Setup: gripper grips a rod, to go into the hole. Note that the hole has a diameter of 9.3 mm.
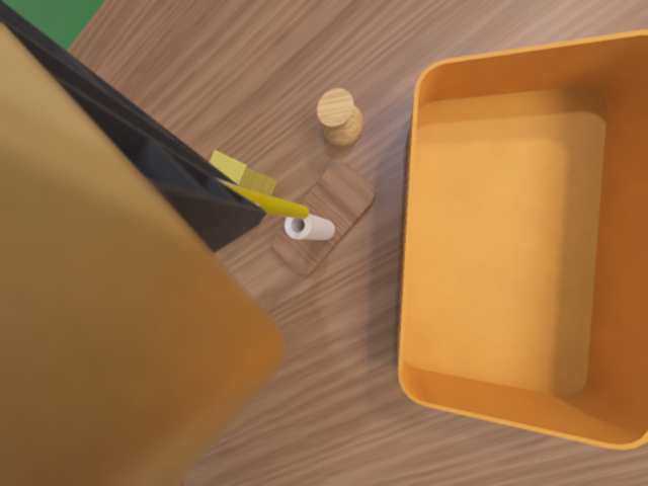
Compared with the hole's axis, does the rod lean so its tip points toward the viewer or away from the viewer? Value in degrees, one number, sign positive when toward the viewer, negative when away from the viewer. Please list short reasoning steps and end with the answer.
If it were straight, the rod would be seen about 23° from end-on
It's seen about 25° from end-on
Its rear end leans 25 - 23 = 2° away from the viewer, so its tip points toward the viewer
Answer: 2
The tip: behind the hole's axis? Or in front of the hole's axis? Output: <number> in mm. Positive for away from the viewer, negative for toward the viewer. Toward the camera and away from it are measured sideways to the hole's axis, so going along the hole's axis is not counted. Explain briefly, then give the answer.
Tip at [303, 212], hole at [297, 224]
Gap along the axis ≈ 6.3 mm
Pushed straight in, it lands at [307, 213]
Its miss has a component of 7.2 px toward the viewer
Scale that way ≈ 1.52 px/mm
Offset = 7.2 / 1.52 = 4.7 mm
Answer: -4.7
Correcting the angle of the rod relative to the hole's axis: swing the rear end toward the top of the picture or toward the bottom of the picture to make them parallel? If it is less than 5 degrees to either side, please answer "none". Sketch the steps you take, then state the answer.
Tip at [303, 212]
30 mm back along its center line: [276, 206]
If it were straight, that would be at [278, 204]
The difference has a component of 2.7 px toward the bottom of the picture
At about 2.22 px/mm, that's 2.7 / 2.22 = 1.2 mm
Its rear end leans asin(1.2 / 30) = 2° that way, so its tip points toward the top of the picture
Answer: none
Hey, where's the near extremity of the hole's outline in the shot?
[304, 226]
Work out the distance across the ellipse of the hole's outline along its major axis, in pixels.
15
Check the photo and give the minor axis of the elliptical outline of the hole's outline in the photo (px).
14
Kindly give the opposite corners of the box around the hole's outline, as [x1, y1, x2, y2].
[290, 217, 304, 232]
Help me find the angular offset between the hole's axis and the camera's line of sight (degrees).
24
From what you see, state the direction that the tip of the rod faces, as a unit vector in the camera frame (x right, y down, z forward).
[0.30, -0.04, 0.95]
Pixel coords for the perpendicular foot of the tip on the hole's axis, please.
[293, 224]
